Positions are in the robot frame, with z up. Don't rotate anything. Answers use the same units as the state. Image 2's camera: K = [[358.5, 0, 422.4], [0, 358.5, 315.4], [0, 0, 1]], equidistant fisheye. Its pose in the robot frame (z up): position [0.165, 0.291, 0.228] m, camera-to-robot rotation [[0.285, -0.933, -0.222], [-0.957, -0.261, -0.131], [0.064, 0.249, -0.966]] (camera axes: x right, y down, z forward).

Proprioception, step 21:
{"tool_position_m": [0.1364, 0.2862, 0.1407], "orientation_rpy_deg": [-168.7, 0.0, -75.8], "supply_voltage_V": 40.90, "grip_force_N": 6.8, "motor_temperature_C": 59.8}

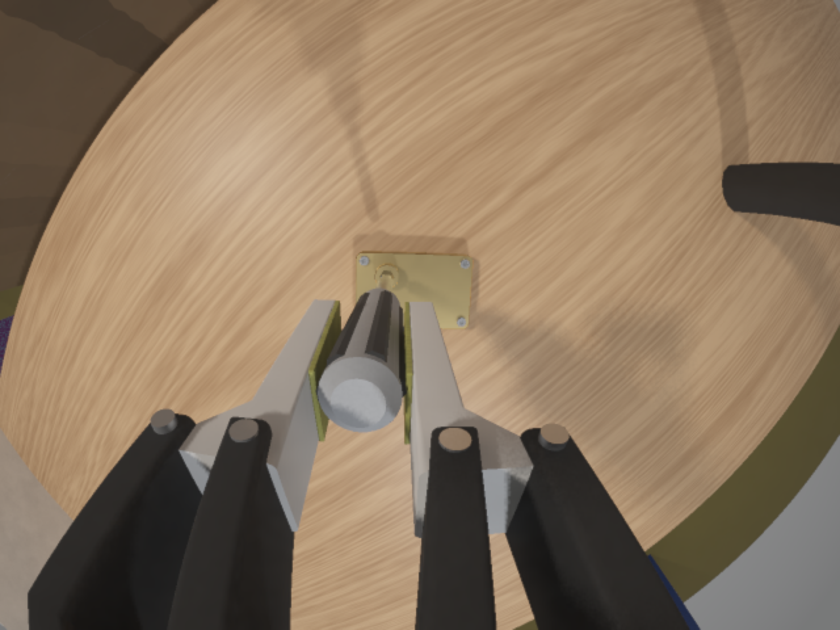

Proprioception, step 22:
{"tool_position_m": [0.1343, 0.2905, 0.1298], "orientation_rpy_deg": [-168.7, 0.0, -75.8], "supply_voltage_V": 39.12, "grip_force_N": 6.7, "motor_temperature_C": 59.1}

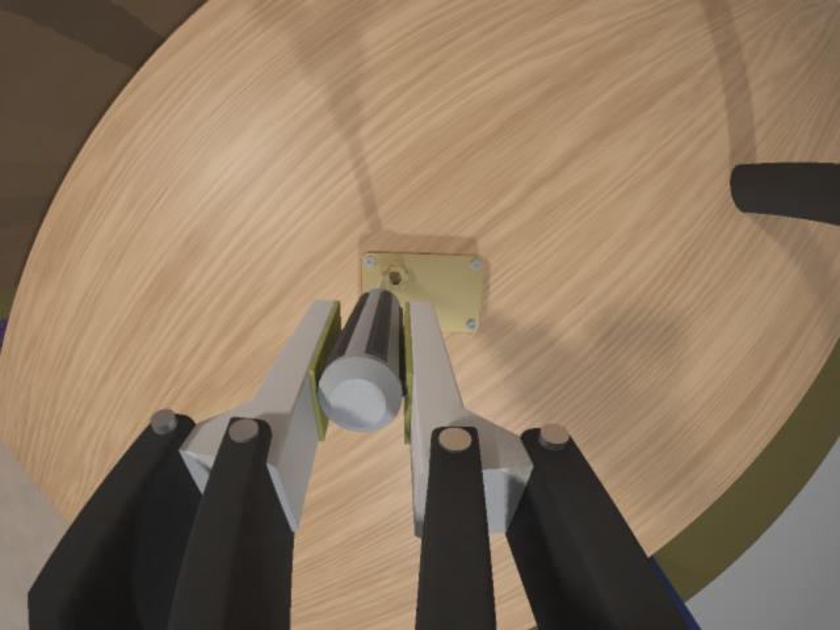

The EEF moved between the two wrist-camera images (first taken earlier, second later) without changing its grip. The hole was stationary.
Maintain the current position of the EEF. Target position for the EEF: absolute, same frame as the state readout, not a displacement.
[0.1343, 0.2905, 0.1298]
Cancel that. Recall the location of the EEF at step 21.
[0.1364, 0.2862, 0.1407]
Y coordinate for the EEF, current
0.2905
